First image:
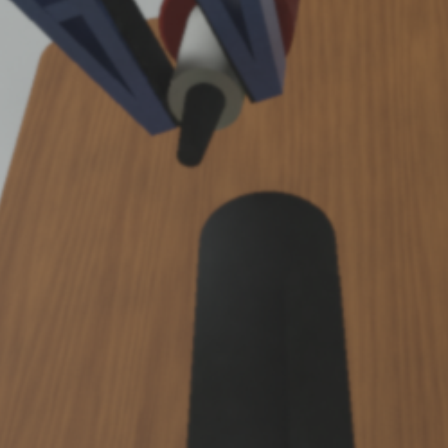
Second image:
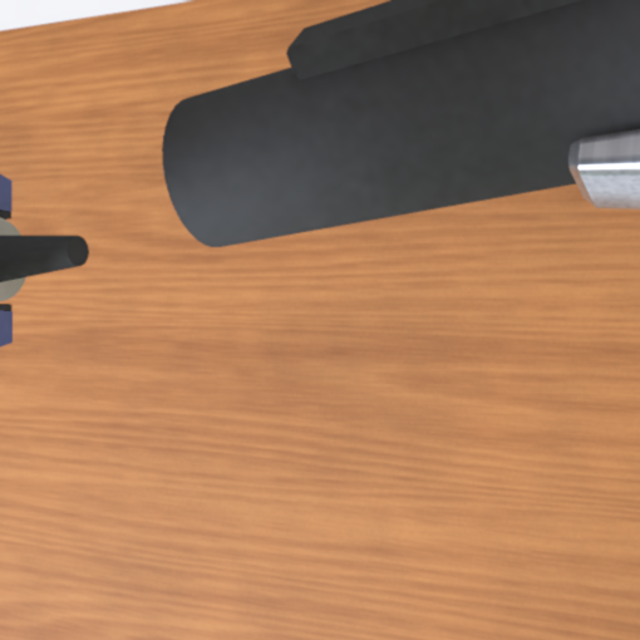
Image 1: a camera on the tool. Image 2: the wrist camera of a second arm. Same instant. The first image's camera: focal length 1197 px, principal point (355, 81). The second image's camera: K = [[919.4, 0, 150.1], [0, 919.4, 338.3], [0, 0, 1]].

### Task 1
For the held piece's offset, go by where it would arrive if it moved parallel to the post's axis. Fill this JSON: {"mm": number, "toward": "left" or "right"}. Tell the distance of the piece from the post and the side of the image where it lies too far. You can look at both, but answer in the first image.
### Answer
{"mm": 8.9, "toward": "right"}
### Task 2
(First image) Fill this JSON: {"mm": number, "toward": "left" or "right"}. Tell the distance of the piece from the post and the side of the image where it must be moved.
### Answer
{"mm": 8.9, "toward": "left"}
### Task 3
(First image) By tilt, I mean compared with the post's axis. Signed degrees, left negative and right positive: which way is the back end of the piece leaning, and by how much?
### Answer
+7°
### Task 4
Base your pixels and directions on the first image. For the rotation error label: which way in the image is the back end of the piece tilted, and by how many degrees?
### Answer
Right, 7°
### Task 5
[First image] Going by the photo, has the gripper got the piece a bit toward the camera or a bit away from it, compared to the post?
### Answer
A bit away from the camera, 1.7 mm.
